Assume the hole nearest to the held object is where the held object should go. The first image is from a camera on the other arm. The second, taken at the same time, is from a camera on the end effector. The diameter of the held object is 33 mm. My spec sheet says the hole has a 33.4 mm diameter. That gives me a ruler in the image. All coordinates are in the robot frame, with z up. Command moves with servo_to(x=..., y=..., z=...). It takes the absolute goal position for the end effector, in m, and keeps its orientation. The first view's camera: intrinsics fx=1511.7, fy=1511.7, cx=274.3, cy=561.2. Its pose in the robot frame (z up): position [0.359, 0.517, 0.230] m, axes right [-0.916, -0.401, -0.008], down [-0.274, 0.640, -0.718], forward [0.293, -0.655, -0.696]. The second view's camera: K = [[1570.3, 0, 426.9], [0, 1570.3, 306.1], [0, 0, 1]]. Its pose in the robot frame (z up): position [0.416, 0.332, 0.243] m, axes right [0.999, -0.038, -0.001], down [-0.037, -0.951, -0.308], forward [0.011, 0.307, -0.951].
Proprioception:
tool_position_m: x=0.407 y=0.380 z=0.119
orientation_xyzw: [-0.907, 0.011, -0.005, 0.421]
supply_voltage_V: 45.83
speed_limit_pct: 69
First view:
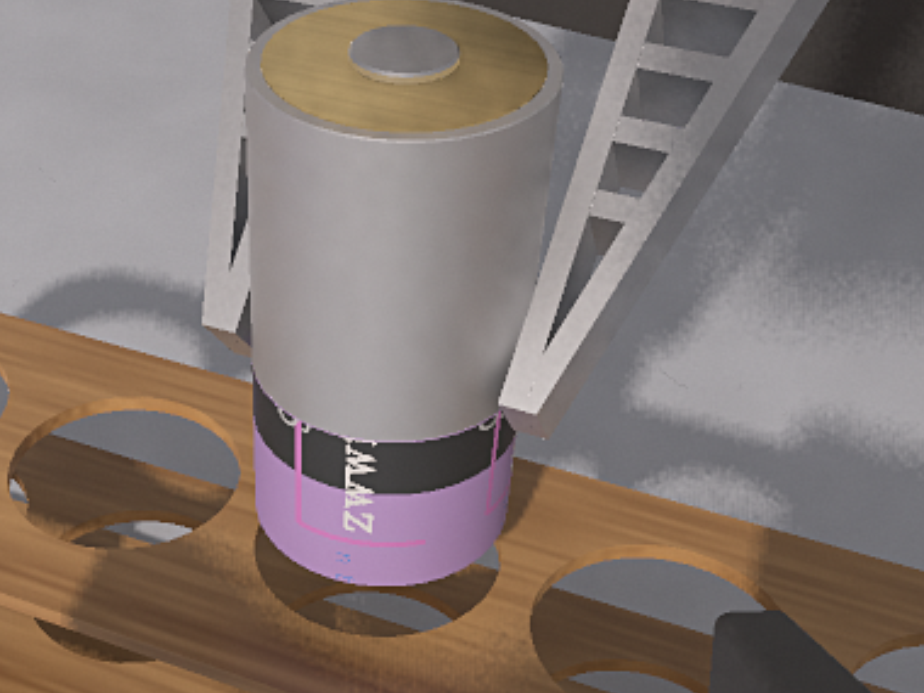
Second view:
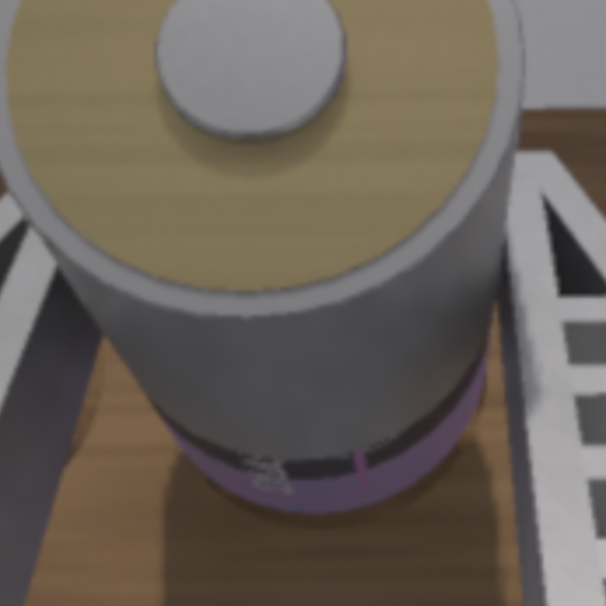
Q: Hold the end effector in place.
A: servo_to(x=0.407, y=0.380, z=0.119)
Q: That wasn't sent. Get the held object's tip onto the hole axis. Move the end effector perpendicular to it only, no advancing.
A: servo_to(x=0.407, y=0.380, z=0.119)
